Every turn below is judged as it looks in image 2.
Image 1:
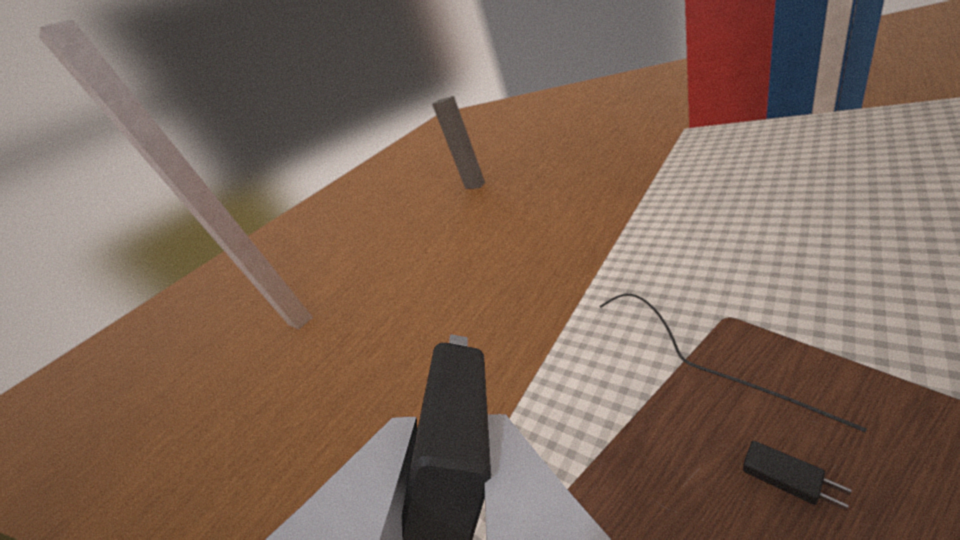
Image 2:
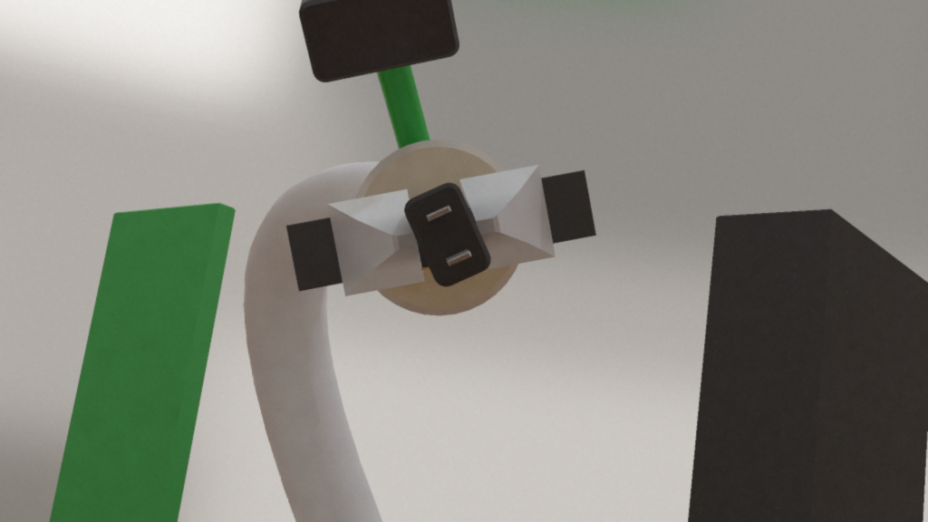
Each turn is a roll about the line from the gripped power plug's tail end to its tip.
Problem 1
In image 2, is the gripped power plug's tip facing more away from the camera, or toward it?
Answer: Toward
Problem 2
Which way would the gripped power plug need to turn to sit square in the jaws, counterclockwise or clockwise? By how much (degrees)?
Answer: Clockwise, 14 degrees
